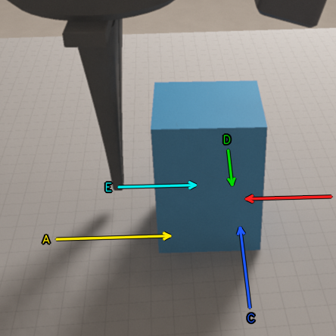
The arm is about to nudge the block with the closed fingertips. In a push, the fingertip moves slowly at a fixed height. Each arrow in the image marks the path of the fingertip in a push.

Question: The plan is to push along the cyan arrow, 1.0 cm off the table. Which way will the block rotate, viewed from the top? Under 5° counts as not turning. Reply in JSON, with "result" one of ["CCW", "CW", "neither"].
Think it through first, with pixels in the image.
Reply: The push goes from (118, 187) to (195, 185).
In the image, it goes mostly right.
The center of mass is at (207, 166). Projected to the push's height, it's at (208, 207).
The push's line passes above the center of mass.
Pushing right, above the center of mass, turns it clockwise.
Answer: {"result": "CW"}
